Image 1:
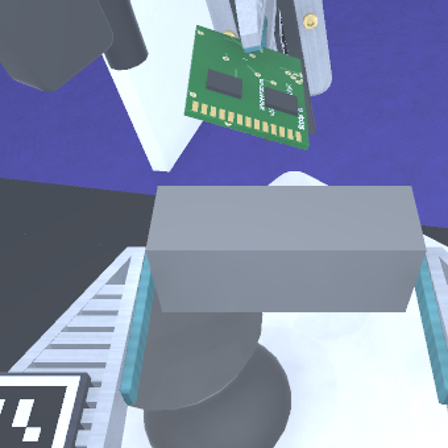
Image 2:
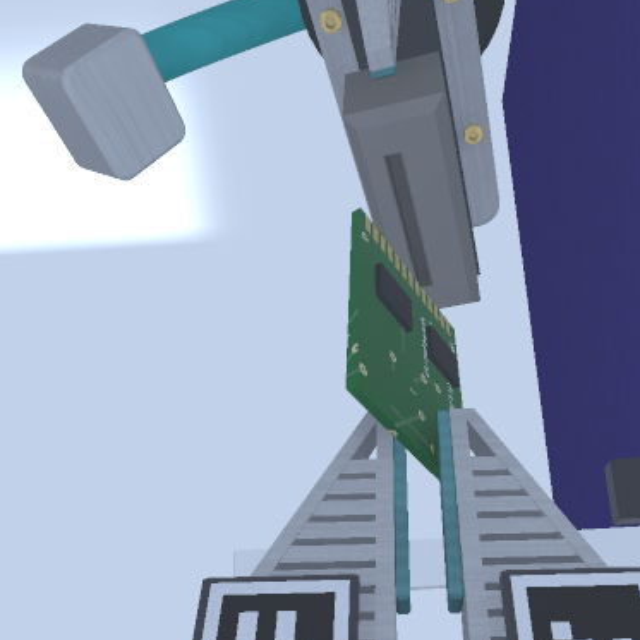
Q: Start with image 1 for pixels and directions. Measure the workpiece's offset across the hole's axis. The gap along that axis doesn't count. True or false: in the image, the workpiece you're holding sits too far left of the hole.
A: True
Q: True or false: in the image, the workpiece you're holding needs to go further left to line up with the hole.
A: False
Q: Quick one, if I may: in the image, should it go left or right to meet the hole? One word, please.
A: right
